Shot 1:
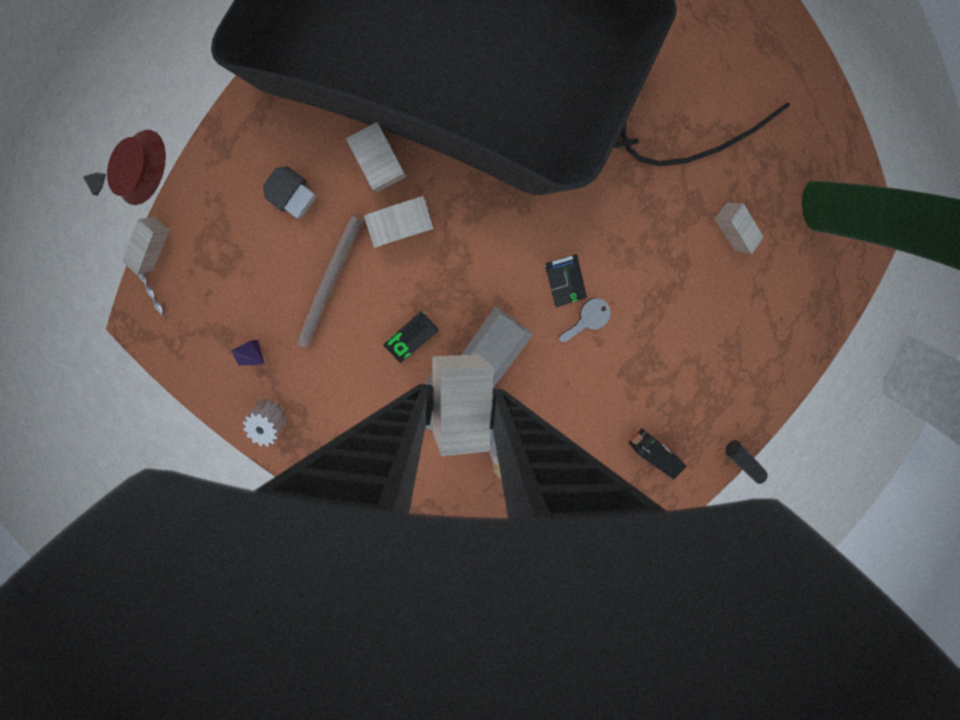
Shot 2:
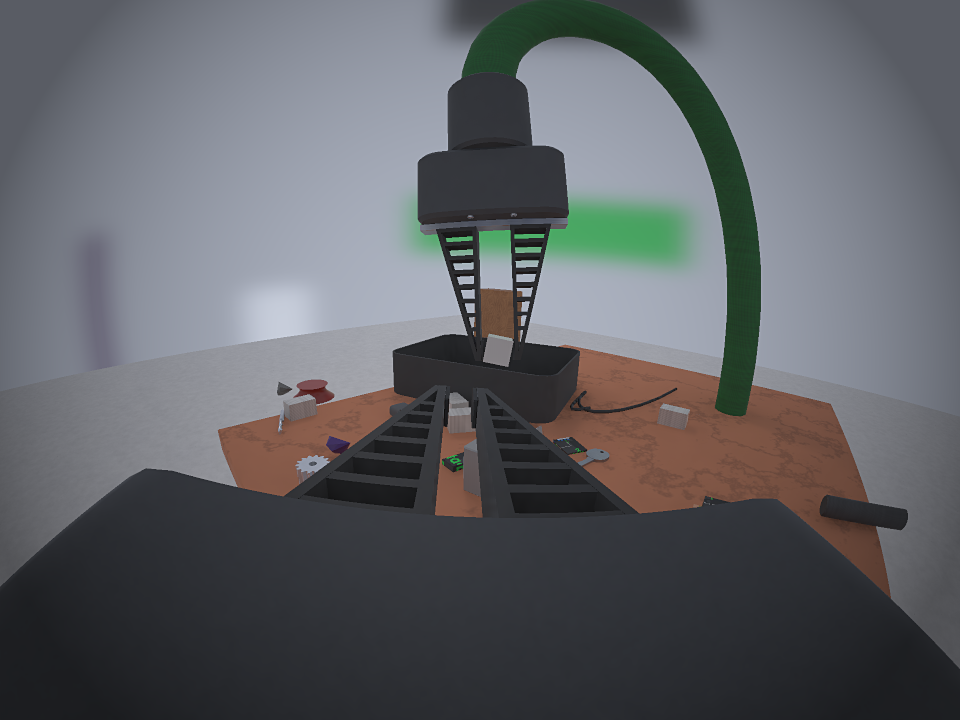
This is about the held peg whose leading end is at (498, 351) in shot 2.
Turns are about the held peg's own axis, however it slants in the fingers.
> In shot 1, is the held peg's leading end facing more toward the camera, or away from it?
Away

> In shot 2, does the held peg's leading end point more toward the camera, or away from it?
Toward

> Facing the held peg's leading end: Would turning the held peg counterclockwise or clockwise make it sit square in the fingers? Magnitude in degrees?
13.3° counterclockwise

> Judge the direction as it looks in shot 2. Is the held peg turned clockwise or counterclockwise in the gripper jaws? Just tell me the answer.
Clockwise
